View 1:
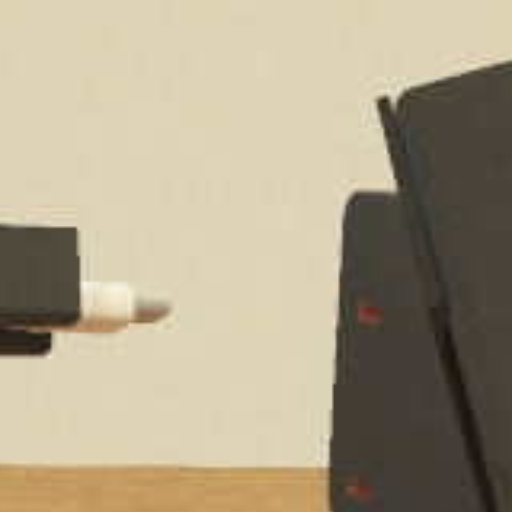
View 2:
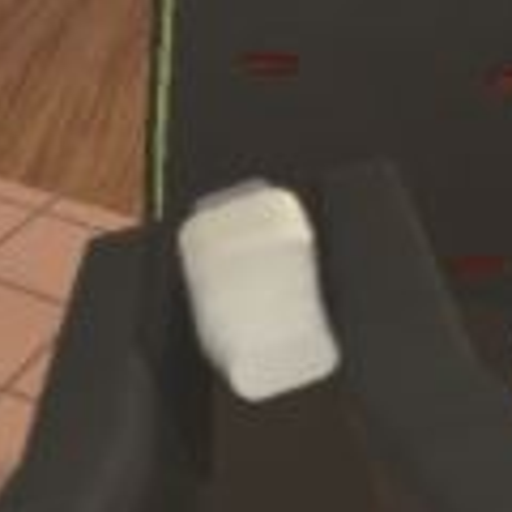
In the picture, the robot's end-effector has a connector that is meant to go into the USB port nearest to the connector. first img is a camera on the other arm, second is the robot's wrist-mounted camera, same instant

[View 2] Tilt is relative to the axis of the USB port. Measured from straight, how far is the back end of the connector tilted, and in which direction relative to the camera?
3°, toward the camera

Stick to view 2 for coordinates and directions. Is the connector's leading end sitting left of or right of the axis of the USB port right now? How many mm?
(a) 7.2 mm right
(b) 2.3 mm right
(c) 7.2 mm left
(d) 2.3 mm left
c

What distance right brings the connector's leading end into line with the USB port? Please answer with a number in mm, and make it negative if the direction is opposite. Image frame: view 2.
7.2
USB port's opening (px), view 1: (368, 313)
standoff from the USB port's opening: 34.9 mm

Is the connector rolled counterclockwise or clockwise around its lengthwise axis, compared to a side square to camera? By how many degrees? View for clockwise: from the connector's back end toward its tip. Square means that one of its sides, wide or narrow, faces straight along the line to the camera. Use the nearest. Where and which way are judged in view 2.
counterclockwise, 2°

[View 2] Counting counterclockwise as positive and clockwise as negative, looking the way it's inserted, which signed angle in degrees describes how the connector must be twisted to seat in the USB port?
-22°

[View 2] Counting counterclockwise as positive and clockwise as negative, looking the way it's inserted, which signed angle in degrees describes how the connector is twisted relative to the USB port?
22°
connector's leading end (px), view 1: (160, 312)
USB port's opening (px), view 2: (270, 65)
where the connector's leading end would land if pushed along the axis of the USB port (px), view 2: (215, 68)
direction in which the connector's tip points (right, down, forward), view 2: [-0.18, -0.47, 0.86]
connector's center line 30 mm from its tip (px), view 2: (280, 355)
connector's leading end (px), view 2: (231, 197)
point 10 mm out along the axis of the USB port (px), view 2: (277, 96)
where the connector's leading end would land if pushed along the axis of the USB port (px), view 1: (350, 312)

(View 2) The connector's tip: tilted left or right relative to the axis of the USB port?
left

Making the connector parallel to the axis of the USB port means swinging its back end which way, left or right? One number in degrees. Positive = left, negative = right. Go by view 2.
5
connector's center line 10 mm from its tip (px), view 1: (105, 309)
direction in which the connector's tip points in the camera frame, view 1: [0.90, 0.07, 0.43]
